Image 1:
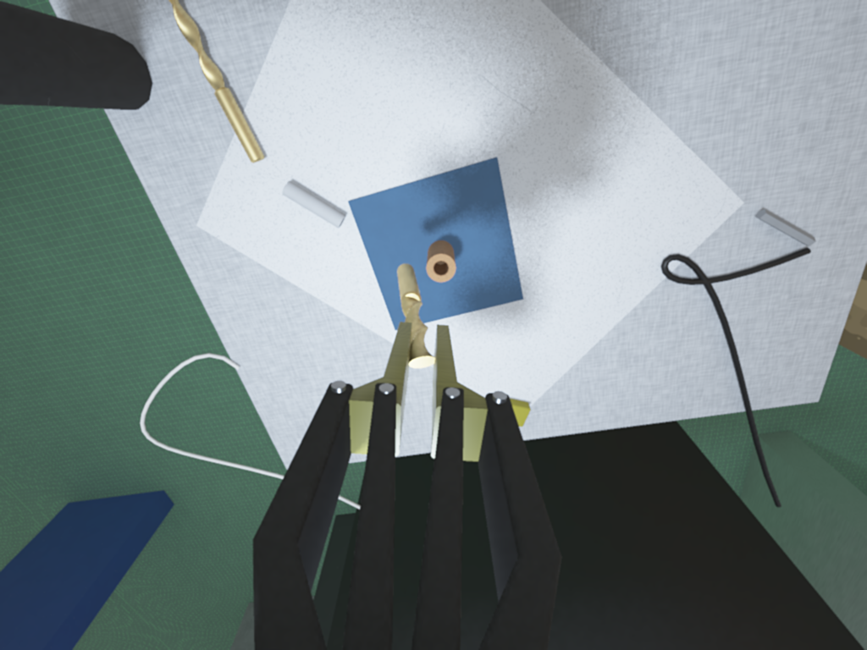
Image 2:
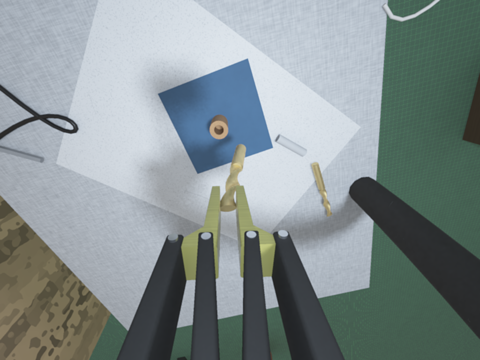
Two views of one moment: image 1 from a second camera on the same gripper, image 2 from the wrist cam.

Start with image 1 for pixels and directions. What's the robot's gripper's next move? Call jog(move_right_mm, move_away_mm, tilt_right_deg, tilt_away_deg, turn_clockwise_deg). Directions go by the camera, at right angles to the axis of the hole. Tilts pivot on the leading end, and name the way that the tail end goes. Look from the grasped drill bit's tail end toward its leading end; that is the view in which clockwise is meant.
jog(26.6, 10.0, -8, 1, 0)
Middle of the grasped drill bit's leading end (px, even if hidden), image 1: x=405, y=271
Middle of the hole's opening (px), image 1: x=441, y=268
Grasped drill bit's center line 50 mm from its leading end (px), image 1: x=410, y=299
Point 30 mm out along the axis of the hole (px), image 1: x=441, y=281
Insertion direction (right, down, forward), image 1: [0.01, -0.46, 0.89]
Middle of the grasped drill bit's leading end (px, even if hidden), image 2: x=240, y=148
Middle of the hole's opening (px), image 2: x=218, y=130
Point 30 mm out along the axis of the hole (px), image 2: x=218, y=136
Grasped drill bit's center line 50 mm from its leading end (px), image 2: x=236, y=166
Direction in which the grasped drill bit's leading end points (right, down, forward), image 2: [0.08, -0.47, 0.88]
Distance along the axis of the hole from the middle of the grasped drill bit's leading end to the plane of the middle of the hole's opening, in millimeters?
Hard to tell from this far: about 22 to 55 mm. A closer look would help.
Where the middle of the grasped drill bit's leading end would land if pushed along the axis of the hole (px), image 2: x=238, y=138
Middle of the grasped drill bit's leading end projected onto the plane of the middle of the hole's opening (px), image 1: x=409, y=253
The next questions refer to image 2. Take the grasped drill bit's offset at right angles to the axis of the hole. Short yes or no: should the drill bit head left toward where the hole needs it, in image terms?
Yes
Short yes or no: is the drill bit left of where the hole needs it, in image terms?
No
